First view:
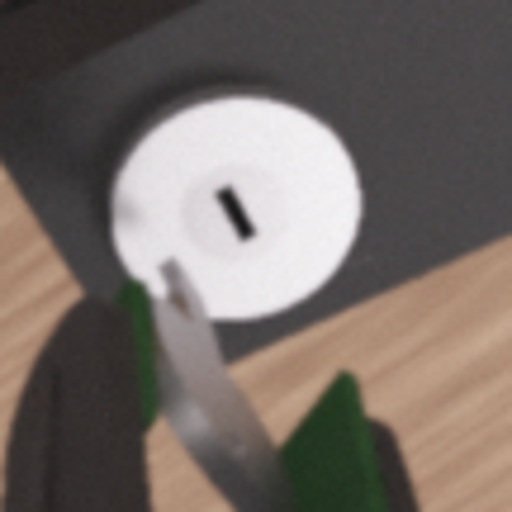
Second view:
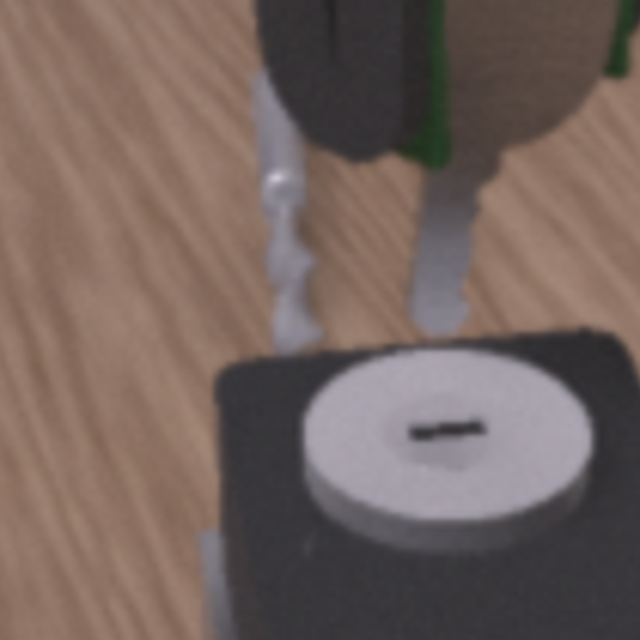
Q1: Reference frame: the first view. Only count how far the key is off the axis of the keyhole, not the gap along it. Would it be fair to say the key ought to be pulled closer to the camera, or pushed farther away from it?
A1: pulled
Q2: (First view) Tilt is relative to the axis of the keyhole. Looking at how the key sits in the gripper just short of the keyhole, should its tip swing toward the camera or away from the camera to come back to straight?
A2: Its tip should swing 5° toward the camera.
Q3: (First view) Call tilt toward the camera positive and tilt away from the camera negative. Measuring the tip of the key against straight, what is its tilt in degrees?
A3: -5°
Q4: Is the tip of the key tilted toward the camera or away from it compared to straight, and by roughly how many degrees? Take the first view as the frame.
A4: Away from the camera, 5°
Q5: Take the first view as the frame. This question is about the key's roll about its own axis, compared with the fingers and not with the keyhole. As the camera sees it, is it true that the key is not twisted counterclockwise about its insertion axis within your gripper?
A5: Yes
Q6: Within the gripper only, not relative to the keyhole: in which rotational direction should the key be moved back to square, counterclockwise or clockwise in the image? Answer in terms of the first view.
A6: Counterclockwise
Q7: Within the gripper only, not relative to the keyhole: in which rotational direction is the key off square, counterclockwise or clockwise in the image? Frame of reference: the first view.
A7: Clockwise
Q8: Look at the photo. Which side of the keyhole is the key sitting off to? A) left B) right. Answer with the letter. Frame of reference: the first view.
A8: A
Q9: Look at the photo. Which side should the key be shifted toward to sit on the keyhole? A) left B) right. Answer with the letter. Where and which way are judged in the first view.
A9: B
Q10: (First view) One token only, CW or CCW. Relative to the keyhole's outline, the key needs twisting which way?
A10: CW
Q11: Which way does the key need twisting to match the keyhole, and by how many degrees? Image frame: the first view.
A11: Clockwise, 7°
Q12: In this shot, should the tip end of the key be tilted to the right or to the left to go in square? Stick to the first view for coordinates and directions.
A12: It should be tilted to the right.
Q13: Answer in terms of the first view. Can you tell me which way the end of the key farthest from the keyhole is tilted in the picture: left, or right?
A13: Right
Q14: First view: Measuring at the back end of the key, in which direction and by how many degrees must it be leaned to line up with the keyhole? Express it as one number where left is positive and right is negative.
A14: +3°
